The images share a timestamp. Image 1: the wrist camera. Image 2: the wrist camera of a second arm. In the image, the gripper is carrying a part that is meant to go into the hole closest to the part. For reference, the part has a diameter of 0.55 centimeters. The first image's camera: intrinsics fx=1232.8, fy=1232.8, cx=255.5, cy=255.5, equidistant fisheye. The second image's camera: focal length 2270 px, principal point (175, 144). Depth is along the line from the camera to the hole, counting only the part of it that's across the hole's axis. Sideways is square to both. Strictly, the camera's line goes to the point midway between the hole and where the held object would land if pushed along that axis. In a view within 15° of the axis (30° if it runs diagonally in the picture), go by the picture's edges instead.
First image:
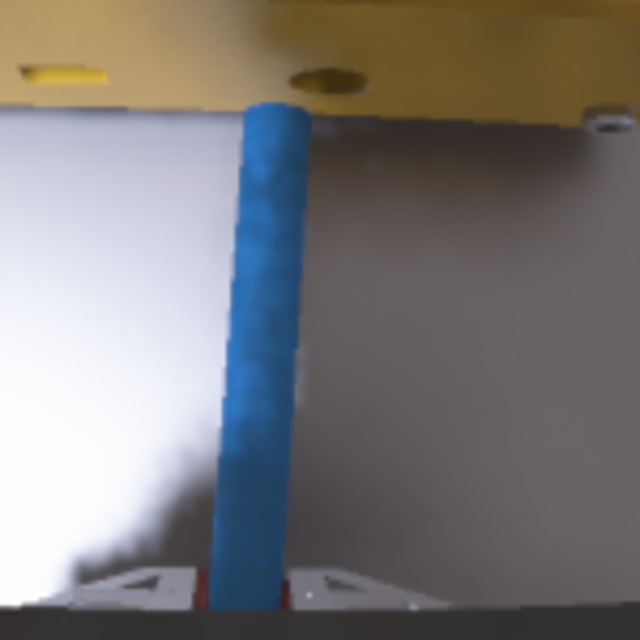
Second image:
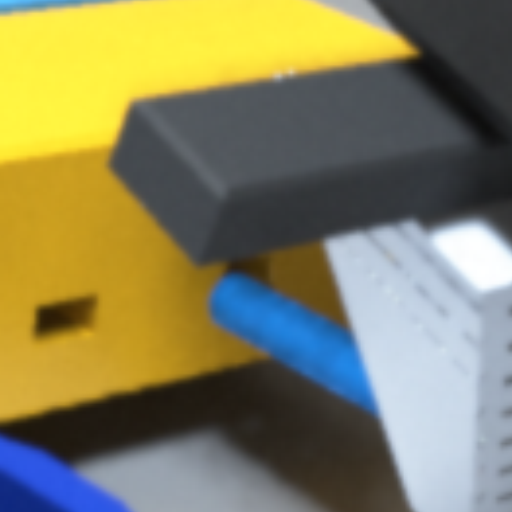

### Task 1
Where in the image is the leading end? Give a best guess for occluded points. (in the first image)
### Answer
(277, 114)
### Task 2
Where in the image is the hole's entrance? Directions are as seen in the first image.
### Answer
(330, 83)
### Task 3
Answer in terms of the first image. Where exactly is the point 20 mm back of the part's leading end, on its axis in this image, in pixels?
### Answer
(261, 360)
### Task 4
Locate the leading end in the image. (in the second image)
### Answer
(231, 300)
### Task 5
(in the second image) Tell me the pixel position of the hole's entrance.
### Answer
(246, 282)
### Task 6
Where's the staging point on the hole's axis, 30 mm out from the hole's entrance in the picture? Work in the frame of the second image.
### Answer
(456, 403)
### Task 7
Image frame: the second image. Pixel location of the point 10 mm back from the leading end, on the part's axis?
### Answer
(294, 335)
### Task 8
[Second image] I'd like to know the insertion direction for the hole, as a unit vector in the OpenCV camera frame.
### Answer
[-0.60, -0.32, 0.74]
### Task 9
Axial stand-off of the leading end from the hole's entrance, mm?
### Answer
3 mm
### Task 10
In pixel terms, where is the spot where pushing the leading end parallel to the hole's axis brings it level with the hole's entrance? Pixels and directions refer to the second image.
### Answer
(213, 289)
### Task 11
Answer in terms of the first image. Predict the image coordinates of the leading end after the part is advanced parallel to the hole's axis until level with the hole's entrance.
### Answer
(278, 81)
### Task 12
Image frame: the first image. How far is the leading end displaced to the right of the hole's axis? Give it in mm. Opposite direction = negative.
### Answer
-4
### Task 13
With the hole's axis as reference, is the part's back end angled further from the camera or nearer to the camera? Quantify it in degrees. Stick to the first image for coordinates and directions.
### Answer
3 deg nearer
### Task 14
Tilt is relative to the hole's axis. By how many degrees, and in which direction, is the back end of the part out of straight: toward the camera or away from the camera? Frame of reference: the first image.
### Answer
3°, toward the camera
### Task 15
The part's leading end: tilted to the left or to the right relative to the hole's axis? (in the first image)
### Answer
right
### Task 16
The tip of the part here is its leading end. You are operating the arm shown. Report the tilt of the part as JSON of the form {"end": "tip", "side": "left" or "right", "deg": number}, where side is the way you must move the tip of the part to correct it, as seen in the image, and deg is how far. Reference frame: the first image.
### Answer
{"end": "tip", "side": "left", "deg": 2}
